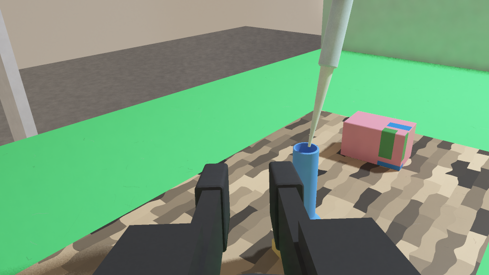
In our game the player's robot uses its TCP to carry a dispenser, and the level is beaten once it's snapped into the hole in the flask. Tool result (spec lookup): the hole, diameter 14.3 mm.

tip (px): (308, 146)
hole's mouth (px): (306, 147)
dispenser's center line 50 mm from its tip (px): (327, 67)
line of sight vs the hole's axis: 63°
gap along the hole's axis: 3.4 mm
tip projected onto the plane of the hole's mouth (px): (308, 151)
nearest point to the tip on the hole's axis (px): (306, 143)
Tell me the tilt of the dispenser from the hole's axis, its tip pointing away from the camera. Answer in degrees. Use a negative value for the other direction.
-17
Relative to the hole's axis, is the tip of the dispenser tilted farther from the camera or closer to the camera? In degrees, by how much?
closer, 17°
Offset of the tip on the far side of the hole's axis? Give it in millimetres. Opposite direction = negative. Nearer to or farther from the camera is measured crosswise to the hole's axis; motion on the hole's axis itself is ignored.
-5.0
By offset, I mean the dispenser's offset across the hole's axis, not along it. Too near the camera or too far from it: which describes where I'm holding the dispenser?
Too near the camera.
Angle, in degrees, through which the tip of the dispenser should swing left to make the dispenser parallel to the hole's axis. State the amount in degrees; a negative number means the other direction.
-10
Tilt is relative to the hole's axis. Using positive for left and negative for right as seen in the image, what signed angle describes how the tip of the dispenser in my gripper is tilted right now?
10°
